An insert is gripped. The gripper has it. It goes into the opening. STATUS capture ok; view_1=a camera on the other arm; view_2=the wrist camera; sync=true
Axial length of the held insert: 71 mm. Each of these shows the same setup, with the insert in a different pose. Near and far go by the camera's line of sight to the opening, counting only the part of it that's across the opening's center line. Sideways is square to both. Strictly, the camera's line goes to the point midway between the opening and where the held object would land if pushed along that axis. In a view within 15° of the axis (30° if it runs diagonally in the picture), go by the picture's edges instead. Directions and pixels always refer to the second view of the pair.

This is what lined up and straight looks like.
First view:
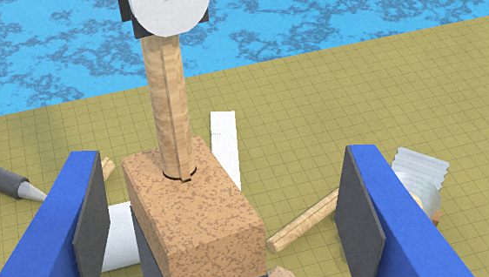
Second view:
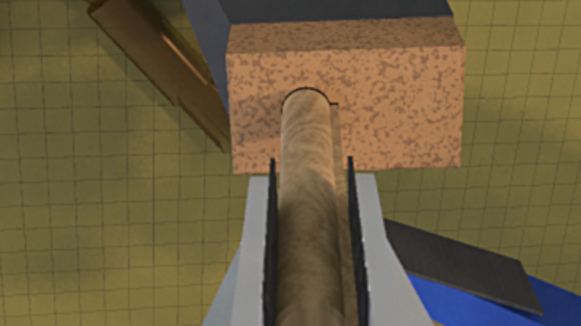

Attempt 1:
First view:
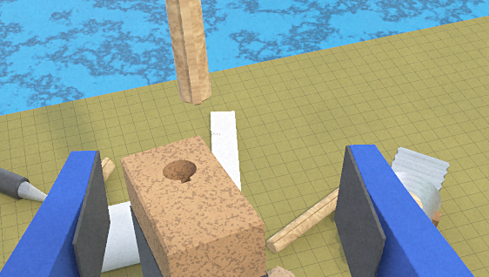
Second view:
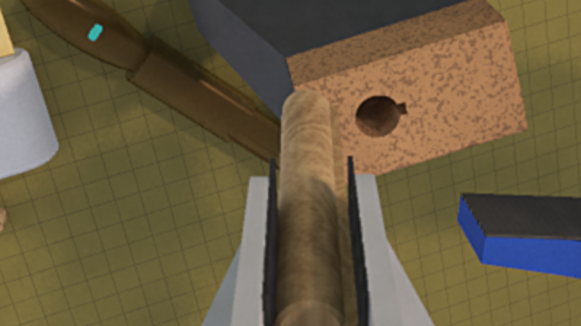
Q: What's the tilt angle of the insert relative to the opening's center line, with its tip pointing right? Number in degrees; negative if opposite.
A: 5
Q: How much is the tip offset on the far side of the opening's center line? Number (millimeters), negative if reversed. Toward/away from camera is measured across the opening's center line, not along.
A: -12.0
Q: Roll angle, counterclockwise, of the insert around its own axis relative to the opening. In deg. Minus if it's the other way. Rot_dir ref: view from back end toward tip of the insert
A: -14
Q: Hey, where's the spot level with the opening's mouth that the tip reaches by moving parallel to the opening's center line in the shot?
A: [299, 87]
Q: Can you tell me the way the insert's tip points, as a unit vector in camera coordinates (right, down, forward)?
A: [0.04, -0.45, 0.89]

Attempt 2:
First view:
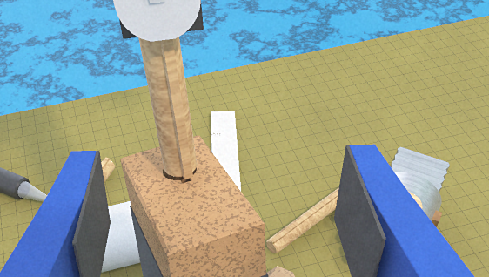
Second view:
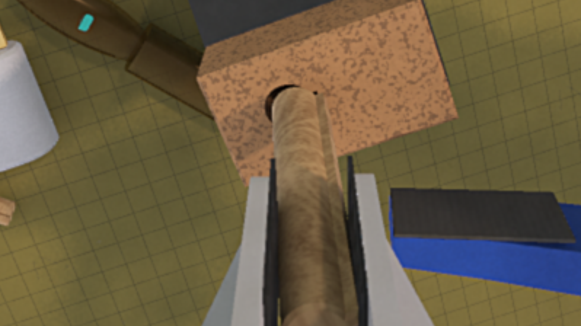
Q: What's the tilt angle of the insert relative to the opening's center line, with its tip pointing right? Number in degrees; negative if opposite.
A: -4
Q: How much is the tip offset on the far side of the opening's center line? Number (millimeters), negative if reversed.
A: -0.7
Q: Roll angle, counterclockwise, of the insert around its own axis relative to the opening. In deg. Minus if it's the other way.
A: 3
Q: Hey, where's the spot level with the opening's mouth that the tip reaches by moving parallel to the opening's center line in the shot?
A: [296, 104]
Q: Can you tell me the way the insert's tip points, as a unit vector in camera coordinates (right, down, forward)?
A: [0.00, -0.46, 0.89]
